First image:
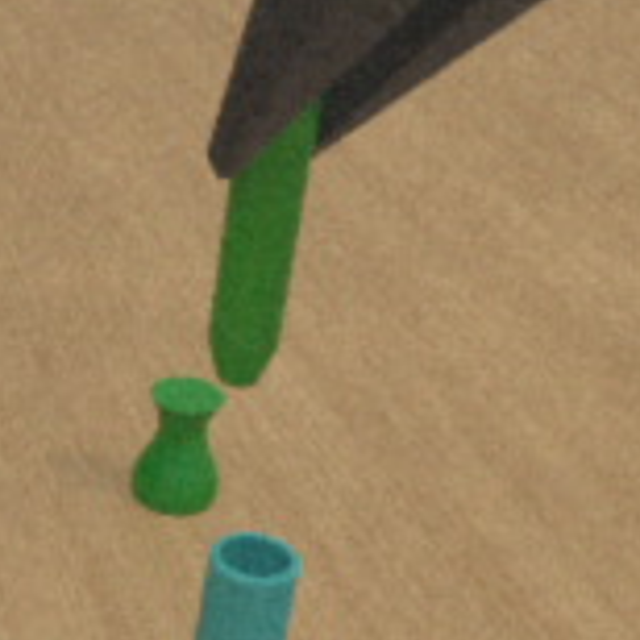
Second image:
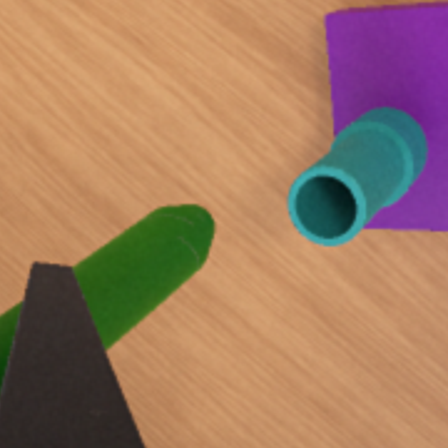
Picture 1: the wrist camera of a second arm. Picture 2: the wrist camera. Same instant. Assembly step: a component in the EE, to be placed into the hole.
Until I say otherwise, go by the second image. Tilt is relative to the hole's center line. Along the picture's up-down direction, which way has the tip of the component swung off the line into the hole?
Upward
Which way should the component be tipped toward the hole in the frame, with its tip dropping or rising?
dropping
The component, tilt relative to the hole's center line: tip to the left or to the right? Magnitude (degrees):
1.5° left
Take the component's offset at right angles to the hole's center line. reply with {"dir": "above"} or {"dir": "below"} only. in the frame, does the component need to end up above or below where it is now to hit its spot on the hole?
{"dir": "below"}
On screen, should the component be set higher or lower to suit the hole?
lower
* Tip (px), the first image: (237,376)
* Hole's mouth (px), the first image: (255,556)
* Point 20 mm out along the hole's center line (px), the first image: (273,462)
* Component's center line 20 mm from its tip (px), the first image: (253,275)
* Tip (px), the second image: (195,224)
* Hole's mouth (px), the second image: (325,207)
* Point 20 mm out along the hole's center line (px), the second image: (287,241)
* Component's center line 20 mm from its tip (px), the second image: (136,271)
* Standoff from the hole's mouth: 29.7 mm
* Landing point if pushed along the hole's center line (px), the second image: (264,177)
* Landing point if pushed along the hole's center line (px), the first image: (213,516)
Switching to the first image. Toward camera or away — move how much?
11.1 mm toward the camera.
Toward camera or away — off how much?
11.1 mm away from the camera.
